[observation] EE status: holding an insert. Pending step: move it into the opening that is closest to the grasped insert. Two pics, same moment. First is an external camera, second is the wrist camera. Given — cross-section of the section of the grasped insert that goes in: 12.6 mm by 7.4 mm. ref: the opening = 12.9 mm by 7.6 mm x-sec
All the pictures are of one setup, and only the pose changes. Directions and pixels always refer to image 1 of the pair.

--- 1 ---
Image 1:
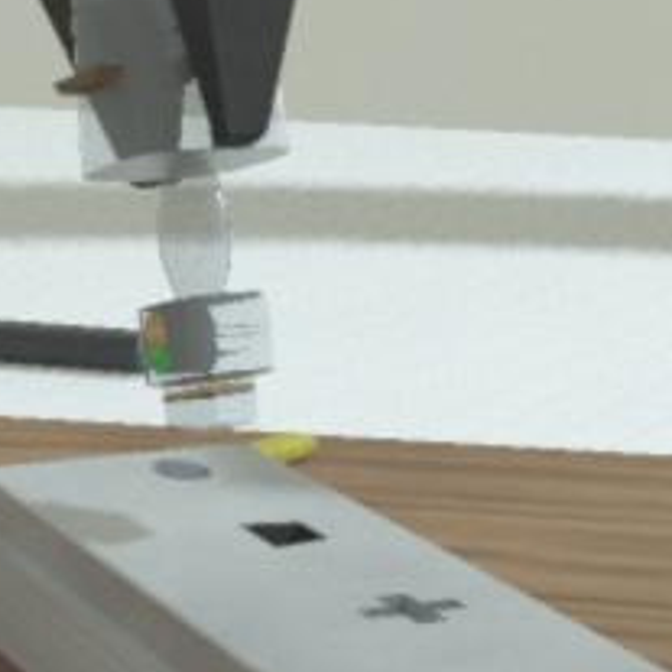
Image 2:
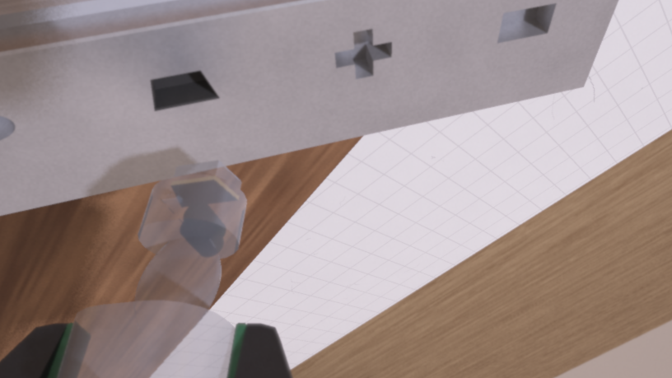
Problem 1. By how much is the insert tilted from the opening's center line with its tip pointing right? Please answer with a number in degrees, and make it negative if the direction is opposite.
+5.9

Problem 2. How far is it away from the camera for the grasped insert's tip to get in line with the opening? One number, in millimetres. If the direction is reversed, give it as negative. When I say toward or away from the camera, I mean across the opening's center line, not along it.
+5

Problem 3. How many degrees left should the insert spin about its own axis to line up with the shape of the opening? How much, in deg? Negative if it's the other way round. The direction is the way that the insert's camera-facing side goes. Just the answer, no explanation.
+11.8

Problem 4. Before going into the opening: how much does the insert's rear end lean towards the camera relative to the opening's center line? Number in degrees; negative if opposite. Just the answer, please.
-15.7

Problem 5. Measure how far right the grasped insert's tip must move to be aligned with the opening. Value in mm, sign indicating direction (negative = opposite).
+9
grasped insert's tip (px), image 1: [216, 427]
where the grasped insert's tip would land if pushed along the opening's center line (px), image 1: [218, 542]
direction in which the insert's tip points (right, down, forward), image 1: [0.11, 0.99, -0.12]

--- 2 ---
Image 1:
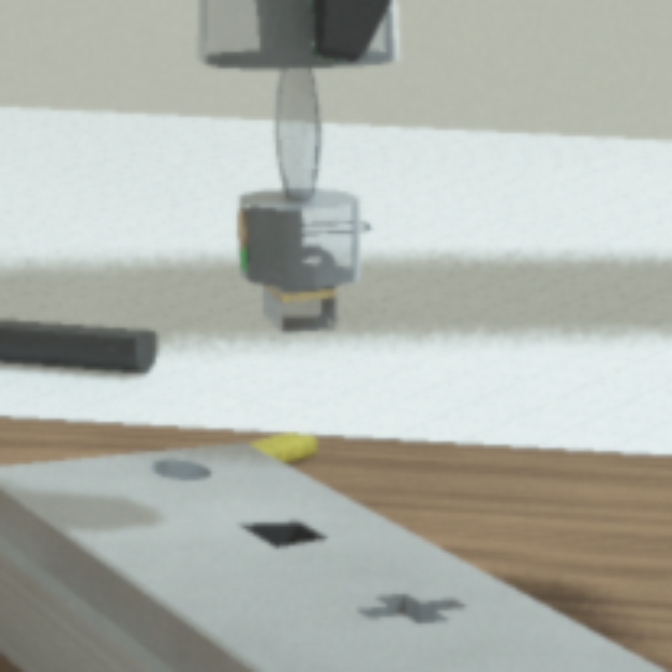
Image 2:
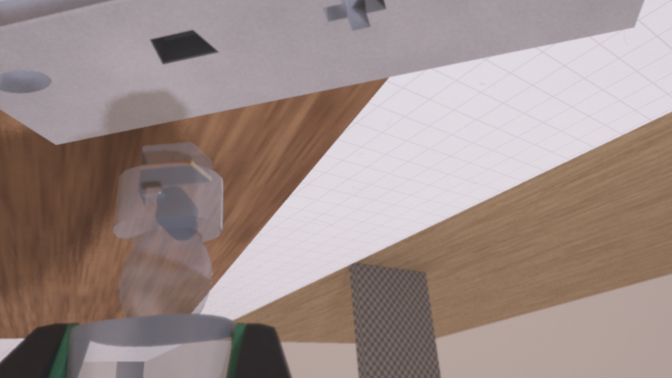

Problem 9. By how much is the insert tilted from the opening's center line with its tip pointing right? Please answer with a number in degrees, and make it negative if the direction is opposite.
+0.1

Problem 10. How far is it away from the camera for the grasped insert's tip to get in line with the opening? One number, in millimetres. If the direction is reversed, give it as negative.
0

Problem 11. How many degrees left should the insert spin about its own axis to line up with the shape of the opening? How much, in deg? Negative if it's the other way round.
-11.2

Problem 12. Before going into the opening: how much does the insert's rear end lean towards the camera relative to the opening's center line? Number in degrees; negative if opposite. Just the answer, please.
-0.2

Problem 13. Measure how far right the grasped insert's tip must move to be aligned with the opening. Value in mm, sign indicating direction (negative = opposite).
-2
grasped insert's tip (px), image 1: [300, 324]
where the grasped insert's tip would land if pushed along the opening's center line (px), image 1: [303, 533]
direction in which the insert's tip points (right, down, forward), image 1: [0.03, 0.99, 0.16]

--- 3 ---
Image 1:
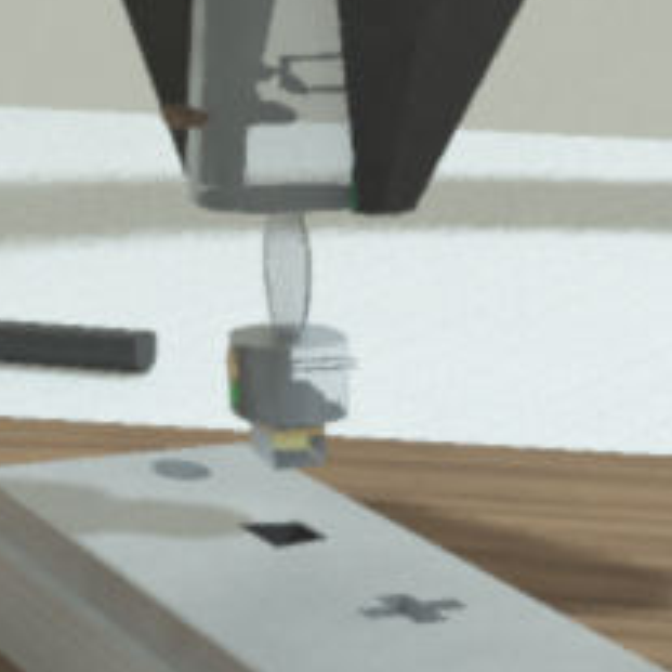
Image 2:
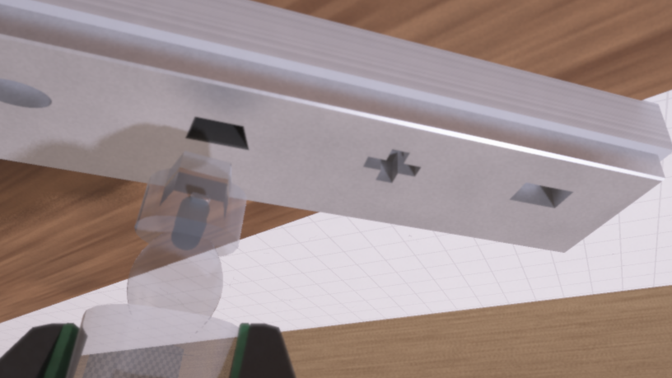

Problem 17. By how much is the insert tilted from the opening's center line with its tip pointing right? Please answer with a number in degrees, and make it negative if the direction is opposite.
0.0

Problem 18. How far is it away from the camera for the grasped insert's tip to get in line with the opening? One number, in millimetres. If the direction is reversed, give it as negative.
-1

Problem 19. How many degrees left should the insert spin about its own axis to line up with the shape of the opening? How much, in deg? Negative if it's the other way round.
-8.5

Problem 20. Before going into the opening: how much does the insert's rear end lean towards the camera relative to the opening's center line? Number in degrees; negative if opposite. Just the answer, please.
0.0

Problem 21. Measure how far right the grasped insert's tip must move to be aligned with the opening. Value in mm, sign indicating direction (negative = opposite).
-1
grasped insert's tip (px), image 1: [289, 458]
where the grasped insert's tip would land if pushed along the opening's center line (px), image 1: [290, 530]
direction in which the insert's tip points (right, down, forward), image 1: [0.03, 0.99, 0.16]

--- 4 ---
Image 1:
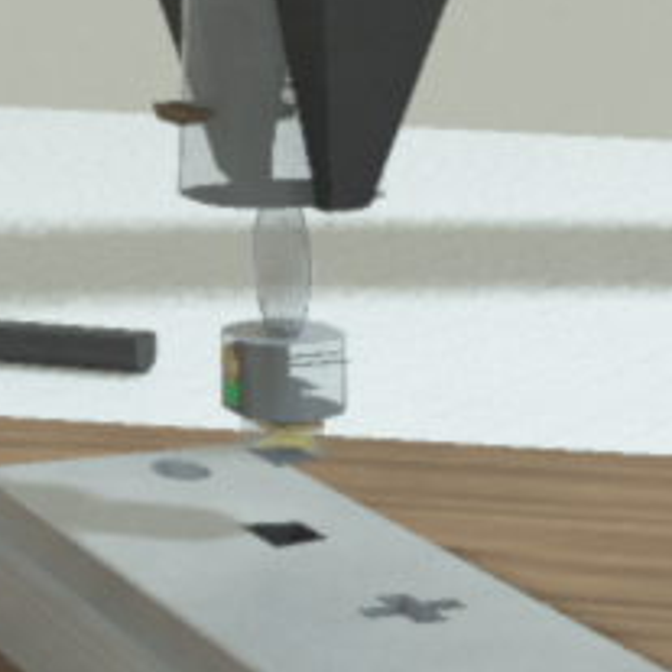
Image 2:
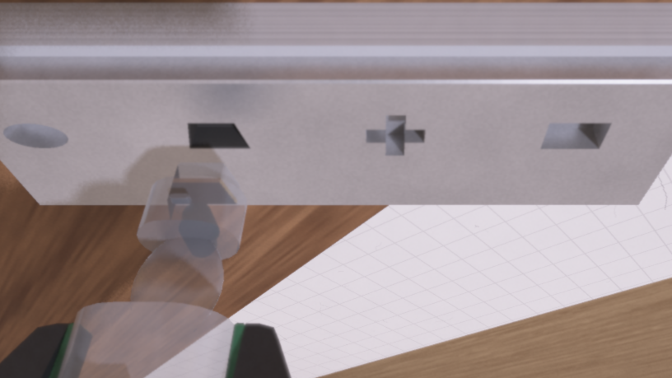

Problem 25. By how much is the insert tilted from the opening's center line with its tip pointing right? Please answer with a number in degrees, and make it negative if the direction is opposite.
0.0

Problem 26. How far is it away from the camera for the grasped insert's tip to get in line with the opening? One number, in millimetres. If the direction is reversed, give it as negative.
0

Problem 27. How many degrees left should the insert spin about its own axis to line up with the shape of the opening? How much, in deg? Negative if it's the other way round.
0.0

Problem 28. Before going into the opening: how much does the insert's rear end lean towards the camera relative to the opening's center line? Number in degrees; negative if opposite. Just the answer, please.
0.0

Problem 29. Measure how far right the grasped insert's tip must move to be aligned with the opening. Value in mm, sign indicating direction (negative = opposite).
0
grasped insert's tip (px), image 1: [284, 455]
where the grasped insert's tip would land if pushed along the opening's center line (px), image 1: [285, 533]
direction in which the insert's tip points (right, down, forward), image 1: [0.03, 0.99, 0.16]

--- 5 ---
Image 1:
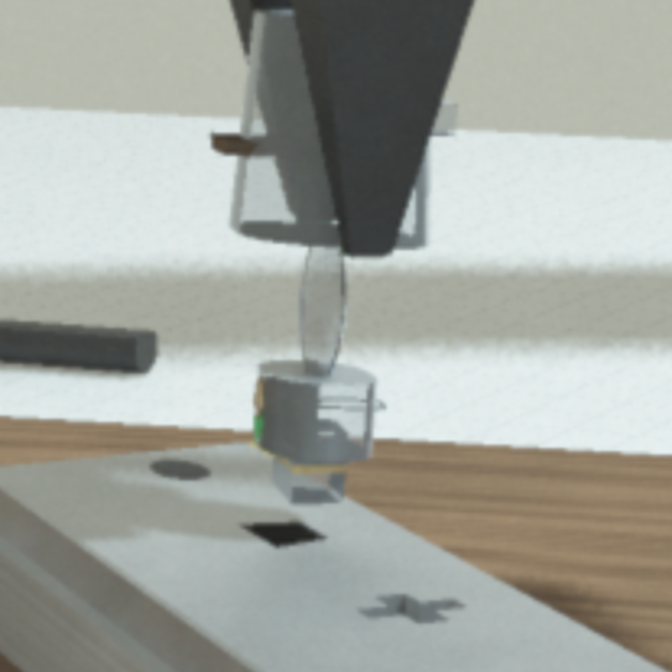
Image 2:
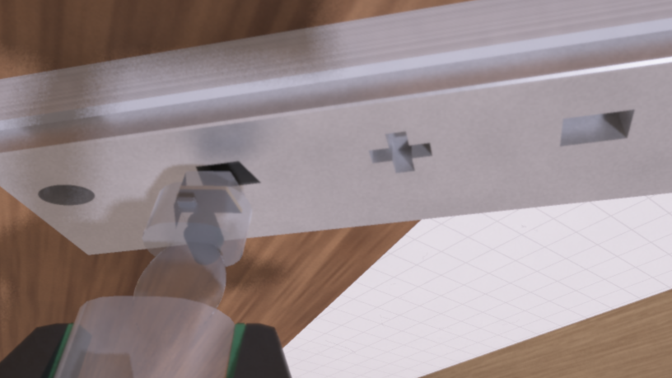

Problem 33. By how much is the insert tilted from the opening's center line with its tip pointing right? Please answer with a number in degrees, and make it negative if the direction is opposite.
-4.8

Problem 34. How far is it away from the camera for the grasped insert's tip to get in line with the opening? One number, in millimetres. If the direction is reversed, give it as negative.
-2

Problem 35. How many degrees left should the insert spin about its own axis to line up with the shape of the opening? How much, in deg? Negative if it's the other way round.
-10.9

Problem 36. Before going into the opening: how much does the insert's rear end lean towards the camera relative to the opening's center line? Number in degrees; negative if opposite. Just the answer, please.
-2.1

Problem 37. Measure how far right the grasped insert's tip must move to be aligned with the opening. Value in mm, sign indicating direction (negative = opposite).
-3
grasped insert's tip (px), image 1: [308, 495]
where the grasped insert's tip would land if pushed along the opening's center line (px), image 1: [308, 529]
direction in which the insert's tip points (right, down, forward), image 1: [-0.06, 0.99, 0.13]
